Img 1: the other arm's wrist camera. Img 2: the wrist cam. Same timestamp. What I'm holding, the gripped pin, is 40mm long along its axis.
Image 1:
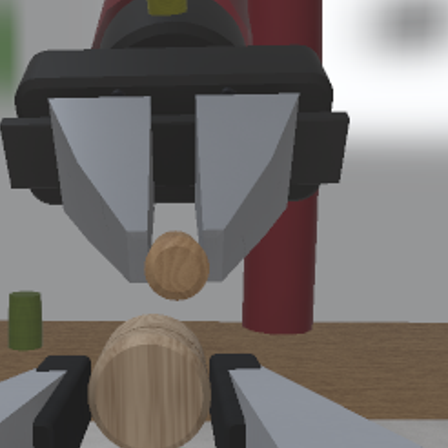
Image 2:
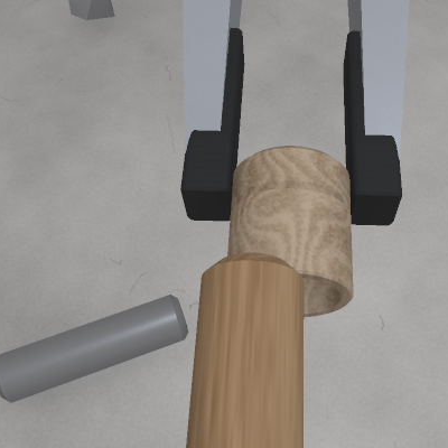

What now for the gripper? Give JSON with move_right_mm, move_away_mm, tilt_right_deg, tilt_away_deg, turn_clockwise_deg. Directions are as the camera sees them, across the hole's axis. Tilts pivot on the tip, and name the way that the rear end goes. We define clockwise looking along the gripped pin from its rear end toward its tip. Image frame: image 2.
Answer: {"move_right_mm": 5.5, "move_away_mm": 19.4, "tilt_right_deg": 0, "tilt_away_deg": 0, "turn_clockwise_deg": 0}
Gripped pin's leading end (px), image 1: [176, 269]
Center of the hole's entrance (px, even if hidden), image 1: [153, 364]
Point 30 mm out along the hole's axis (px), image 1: [157, 336]
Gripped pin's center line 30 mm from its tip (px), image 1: [175, 258]
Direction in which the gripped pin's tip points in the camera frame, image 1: [-0.02, 0.06, -1.00]
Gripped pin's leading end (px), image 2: [253, 267]
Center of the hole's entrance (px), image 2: [288, 297]
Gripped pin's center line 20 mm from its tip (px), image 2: [246, 421]
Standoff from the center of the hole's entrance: 3.2 mm
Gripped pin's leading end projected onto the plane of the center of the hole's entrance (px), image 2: [254, 246]
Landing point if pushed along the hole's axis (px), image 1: [176, 270]
